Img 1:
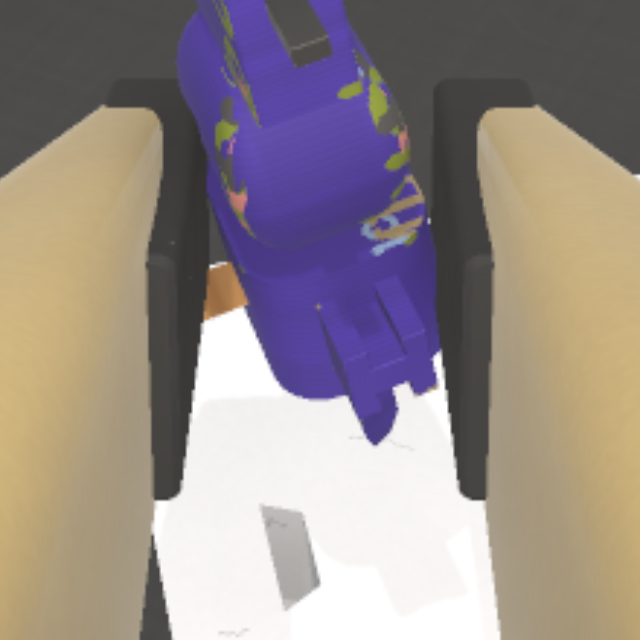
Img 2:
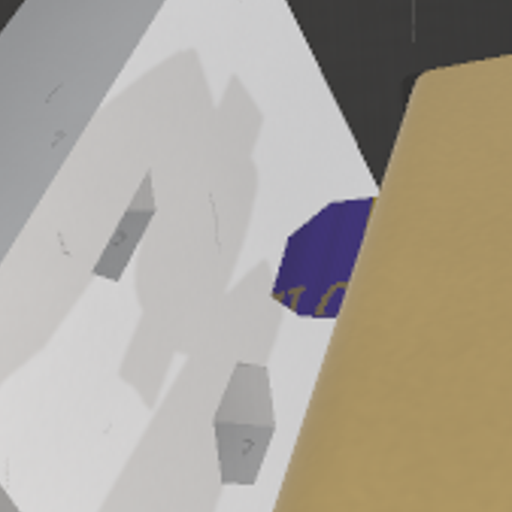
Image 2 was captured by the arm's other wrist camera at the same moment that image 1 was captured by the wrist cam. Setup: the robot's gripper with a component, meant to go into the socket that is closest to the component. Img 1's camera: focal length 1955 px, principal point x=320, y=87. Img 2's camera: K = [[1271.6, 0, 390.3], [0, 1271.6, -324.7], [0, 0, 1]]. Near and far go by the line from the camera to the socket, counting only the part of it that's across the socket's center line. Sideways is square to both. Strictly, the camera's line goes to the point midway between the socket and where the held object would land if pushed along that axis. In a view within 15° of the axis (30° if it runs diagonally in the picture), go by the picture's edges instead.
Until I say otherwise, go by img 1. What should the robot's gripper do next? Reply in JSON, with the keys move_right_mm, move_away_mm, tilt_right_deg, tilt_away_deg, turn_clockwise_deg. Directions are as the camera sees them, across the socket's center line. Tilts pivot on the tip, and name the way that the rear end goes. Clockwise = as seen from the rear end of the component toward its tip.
{"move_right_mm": -8.2, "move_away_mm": -3.7, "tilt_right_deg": 6, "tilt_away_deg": -1, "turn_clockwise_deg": 6}
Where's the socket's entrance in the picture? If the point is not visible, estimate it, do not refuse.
x=291, y=552
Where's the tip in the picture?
x=373, y=418
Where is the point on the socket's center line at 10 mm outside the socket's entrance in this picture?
x=280, y=479
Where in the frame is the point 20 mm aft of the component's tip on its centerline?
x=328, y=251
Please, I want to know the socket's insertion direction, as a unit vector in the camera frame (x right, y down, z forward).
[0.08, 0.75, 0.65]
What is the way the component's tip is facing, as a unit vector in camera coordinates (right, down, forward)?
[0.19, 0.75, 0.63]
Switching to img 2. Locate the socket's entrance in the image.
x=129, y=231
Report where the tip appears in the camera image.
x=284, y=271
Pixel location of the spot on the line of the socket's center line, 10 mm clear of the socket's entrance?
x=221, y=232
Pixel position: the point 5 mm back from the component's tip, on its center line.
x=330, y=267
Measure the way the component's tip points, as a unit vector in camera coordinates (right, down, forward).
[-0.86, 0.28, 0.42]
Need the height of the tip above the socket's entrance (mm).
11.6
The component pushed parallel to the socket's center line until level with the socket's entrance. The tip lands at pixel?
x=180, y=269
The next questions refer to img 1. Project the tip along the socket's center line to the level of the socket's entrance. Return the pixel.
x=381, y=504
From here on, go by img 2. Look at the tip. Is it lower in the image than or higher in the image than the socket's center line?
Lower
